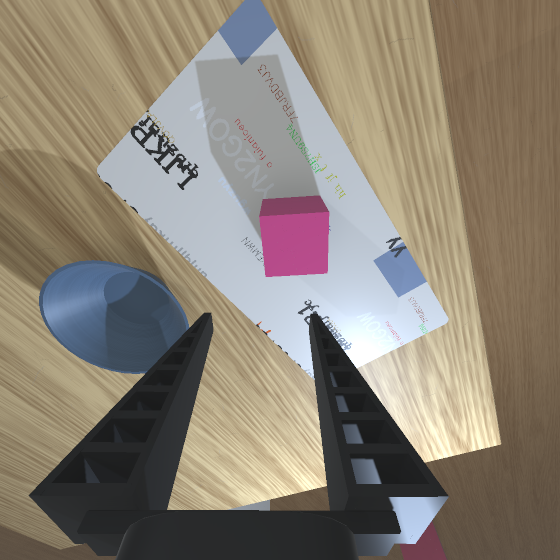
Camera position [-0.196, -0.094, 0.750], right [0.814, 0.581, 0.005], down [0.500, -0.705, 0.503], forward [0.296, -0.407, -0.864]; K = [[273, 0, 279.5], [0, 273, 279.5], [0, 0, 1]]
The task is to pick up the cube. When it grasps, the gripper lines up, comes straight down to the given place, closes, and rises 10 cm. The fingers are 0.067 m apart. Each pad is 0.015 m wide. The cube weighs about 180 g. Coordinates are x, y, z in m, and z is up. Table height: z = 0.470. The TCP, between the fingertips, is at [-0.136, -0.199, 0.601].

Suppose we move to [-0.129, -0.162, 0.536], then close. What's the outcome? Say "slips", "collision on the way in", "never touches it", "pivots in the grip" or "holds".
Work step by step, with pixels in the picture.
Open fingertips: [258, 248] and [336, 249]
Their height above the table: 0.066 m
Way in: clear.
Between the pads: nothing. They close 0.008 m short of it.
Answer: never touches it
